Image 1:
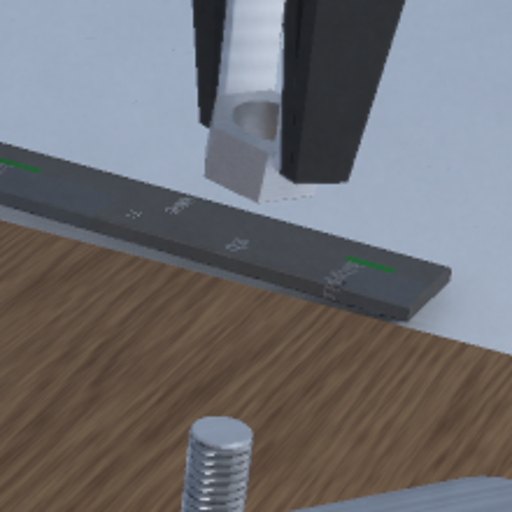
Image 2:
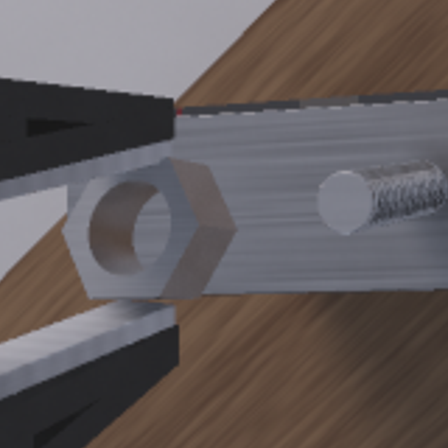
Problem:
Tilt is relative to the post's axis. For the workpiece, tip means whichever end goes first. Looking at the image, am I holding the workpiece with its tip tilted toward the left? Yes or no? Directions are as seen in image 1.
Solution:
Yes
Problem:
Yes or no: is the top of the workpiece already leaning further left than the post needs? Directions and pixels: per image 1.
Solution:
no
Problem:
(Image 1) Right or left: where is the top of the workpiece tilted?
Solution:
right
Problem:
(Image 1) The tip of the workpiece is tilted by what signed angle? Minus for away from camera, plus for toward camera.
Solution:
-9°
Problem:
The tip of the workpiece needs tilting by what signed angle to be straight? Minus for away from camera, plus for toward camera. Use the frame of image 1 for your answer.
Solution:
+9°
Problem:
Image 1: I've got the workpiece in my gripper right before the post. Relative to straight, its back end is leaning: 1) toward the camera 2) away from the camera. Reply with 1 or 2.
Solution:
1
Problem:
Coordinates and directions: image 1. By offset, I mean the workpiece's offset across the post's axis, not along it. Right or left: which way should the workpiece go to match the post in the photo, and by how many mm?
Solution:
Left, 0.8 mm
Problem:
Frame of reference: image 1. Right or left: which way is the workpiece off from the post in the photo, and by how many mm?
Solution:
Right, 0.8 mm
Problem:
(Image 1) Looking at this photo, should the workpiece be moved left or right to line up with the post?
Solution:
It should be moved left.
